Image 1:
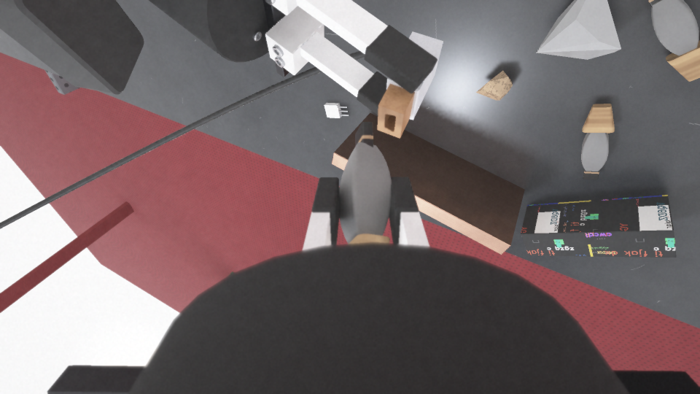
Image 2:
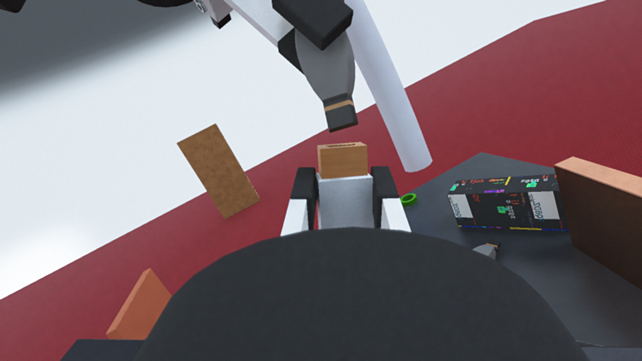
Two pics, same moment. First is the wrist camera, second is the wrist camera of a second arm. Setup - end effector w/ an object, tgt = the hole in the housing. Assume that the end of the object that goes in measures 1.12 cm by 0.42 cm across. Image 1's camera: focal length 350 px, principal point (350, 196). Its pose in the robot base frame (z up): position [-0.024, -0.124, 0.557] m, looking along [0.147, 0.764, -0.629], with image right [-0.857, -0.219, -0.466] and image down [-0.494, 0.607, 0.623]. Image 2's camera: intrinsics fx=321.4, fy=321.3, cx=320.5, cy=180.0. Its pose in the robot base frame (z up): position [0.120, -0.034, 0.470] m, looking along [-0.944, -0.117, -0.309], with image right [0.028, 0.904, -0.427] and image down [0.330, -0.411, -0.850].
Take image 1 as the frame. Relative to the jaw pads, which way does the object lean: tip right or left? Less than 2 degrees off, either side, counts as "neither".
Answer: neither
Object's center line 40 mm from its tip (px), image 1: (364, 219)
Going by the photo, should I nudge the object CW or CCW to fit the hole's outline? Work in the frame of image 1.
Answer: Nudge it 20° CCW.
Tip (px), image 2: (342, 127)
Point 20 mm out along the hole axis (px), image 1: (369, 162)
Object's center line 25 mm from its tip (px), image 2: (328, 64)
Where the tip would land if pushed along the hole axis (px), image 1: (370, 114)
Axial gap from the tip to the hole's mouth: 7.5 mm
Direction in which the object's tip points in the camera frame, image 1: [0.01, -0.89, 0.45]
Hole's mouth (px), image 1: (389, 122)
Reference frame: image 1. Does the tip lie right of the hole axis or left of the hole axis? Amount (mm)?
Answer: Left, 8.4 mm
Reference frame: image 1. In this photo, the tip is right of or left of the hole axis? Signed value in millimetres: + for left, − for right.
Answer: 8.4
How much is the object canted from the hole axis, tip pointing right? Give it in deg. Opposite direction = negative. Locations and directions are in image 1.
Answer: -23
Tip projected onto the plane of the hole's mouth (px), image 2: (343, 148)
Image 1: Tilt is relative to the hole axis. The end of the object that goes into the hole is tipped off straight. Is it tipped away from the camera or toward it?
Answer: away
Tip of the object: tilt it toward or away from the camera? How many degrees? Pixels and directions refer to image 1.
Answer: Toward, 12°
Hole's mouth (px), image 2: (341, 145)
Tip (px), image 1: (363, 129)
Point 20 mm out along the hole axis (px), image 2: (338, 91)
